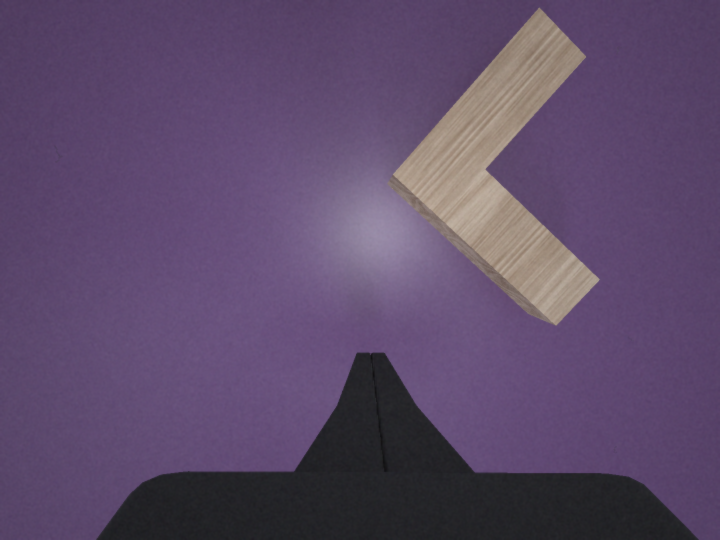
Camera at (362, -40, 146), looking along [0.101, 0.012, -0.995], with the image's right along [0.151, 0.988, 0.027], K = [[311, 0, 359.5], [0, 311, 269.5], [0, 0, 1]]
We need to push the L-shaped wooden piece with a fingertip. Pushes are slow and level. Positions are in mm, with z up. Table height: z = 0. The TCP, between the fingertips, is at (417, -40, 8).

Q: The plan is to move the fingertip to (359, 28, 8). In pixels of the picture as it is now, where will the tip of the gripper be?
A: (502, 208)

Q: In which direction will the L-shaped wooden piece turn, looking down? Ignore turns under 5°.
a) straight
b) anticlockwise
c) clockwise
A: b
